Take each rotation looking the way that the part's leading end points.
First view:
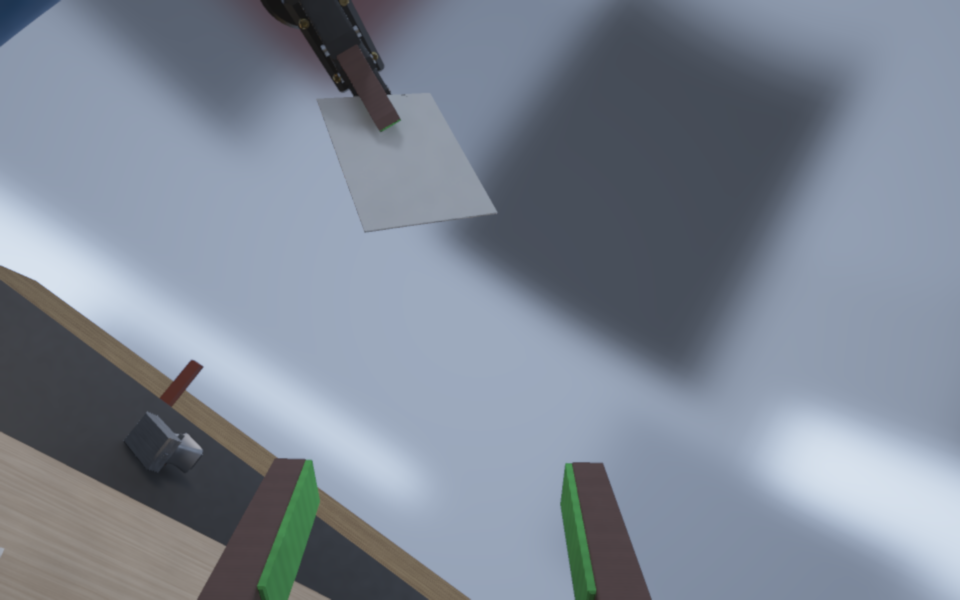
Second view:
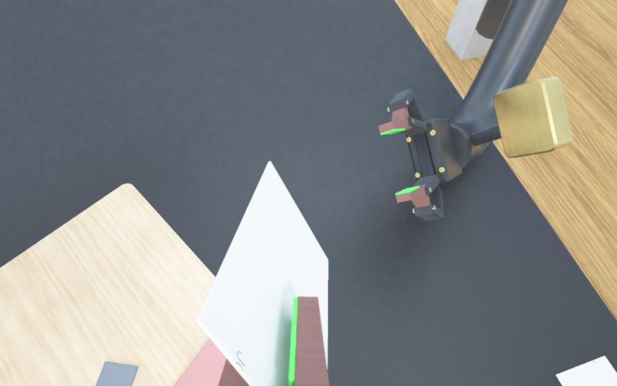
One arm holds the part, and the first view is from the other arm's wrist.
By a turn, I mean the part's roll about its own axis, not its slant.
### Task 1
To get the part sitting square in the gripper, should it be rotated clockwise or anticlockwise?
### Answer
Clockwise

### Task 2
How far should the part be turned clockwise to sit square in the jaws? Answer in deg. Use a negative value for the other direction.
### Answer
28
